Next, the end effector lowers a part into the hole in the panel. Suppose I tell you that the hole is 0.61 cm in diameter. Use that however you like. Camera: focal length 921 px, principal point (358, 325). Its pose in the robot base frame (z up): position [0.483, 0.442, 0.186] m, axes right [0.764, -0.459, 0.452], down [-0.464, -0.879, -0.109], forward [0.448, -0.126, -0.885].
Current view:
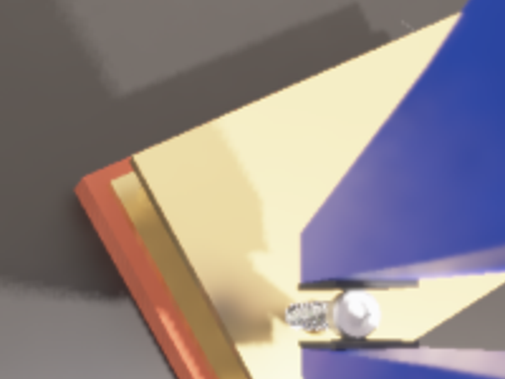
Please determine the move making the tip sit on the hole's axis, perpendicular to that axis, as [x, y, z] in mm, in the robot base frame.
[3.9, -2.1, 0.0]
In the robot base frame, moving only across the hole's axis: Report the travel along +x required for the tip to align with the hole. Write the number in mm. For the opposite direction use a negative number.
+3.9
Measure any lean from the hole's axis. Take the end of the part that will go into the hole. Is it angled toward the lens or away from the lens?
Away from the lens
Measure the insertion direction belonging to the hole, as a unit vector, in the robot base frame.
[0.00, 0.00, -1.00]
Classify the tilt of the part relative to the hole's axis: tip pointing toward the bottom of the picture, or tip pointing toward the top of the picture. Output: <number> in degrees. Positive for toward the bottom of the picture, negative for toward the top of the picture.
-5
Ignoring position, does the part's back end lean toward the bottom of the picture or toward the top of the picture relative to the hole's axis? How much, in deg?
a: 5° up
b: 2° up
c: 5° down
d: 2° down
c
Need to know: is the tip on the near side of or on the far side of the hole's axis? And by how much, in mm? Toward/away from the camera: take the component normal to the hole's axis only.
near side, 4.3 mm
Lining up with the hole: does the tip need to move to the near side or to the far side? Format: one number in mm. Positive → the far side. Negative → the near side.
+4.3
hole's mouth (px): (315, 317)
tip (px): (297, 315)
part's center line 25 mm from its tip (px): (347, 314)
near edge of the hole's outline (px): (300, 321)
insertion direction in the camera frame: [-0.45, 0.11, 0.89]
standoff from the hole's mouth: 2.0 mm
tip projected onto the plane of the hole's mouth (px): (293, 317)
